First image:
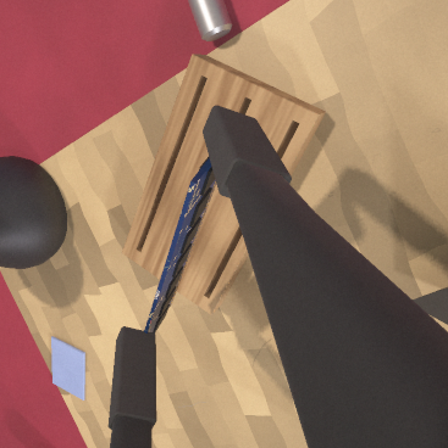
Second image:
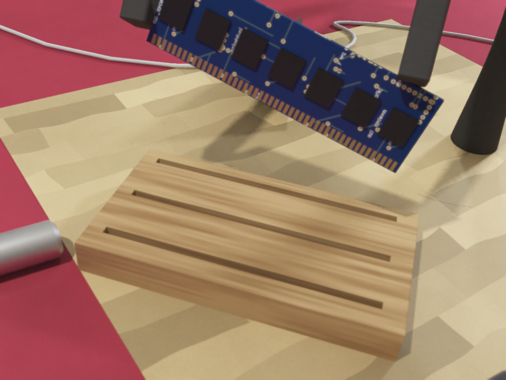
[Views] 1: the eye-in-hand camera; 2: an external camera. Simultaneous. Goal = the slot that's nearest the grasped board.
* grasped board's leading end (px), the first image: (195, 234)
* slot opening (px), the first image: (245, 220)
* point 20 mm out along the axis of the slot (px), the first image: (229, 233)
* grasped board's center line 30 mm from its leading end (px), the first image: (160, 286)
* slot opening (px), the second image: (272, 188)
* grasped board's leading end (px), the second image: (270, 106)
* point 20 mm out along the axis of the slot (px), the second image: (277, 147)
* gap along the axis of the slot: 41 mm
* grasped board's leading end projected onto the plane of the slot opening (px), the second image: (260, 197)
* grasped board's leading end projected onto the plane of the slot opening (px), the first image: (235, 207)

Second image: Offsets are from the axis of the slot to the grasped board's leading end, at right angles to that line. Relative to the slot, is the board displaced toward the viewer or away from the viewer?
Toward the viewer

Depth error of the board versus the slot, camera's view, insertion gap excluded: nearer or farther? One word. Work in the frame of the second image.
nearer

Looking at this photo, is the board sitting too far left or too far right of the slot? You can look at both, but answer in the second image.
It's sitting too far left.

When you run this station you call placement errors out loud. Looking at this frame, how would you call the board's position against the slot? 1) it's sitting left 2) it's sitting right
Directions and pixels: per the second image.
1

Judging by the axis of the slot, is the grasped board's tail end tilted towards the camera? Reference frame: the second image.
no

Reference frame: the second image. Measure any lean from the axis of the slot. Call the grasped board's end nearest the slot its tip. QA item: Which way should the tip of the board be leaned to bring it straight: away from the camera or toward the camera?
The tip should be leaned 5° away from the camera.

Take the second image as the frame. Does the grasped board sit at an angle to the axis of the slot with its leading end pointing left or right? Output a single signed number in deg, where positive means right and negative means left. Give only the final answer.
-18

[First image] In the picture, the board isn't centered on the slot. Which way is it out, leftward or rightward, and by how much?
Leftward, 6 mm
